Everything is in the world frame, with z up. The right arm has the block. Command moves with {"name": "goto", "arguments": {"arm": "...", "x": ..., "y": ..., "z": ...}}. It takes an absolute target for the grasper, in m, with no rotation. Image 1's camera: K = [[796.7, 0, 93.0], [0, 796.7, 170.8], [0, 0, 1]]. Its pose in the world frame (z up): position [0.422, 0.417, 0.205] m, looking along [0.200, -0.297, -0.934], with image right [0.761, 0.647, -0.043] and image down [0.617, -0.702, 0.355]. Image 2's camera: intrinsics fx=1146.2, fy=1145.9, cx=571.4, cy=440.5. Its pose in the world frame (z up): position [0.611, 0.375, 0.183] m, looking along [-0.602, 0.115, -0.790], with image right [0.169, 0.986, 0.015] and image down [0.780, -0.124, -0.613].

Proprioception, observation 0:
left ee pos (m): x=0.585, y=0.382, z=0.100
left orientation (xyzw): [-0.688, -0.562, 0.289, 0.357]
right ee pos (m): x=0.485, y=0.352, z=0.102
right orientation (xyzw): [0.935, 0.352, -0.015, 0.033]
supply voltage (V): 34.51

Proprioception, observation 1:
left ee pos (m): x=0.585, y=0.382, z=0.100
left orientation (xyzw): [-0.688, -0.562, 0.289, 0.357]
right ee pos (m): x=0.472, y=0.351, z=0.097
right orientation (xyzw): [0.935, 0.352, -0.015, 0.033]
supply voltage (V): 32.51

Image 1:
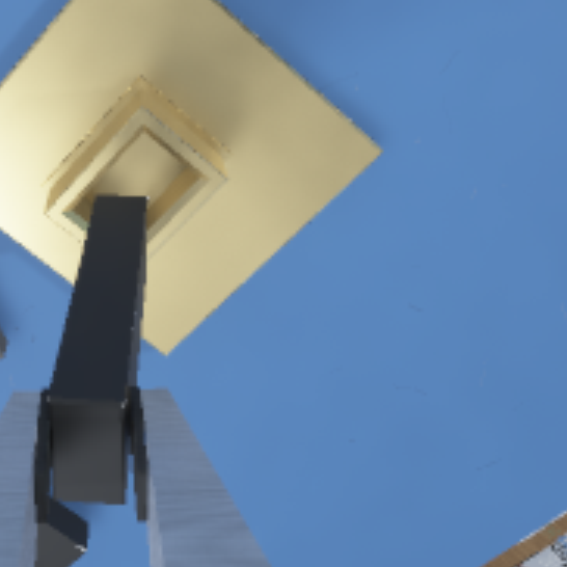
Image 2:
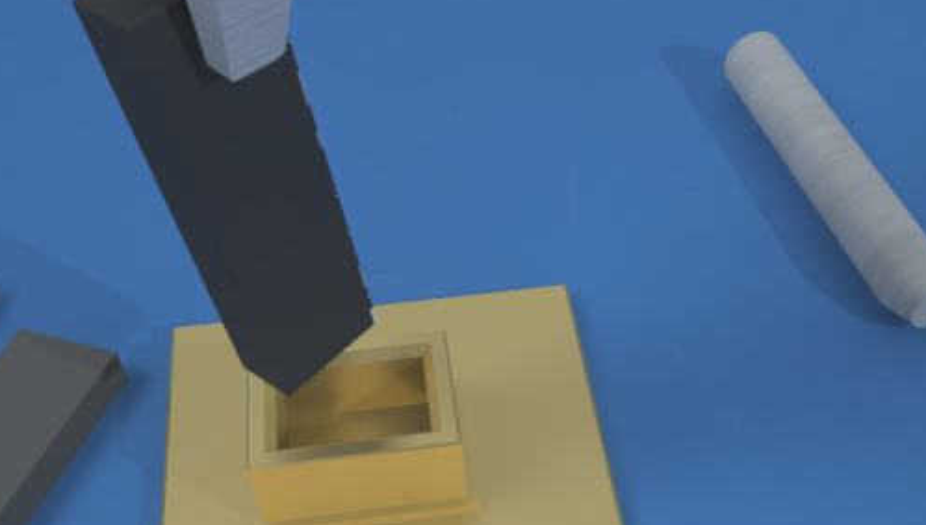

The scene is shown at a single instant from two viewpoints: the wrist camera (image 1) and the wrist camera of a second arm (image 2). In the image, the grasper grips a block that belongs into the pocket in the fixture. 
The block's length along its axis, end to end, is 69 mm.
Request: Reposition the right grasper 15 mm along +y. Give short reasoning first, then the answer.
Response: Now at x=0.472, y=0.351, z=0.097
Move by x=0.000, y=0.015, z=0.000
x: 0.472 + 0.000 = 0.472
y: 0.351 + 0.015 = 0.366
z: 0.097 + 0.000 = 0.097
So: {"name": "goto", "arguments": {"arm": "right", "x": 0.472, "y": 0.366, "z": 0.097}}
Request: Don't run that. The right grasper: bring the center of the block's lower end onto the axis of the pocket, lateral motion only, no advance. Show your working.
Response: Now at x=0.472, y=0.351, z=0.097
Move by x=0.000, y=0.005, z=0.000
x: 0.472 + 0.000 = 0.472
y: 0.351 + 0.005 = 0.356
z: 0.097 + 0.000 = 0.097
So: {"name": "goto", "arguments": {"arm": "right", "x": 0.472, "y": 0.356, "z": 0.097}}
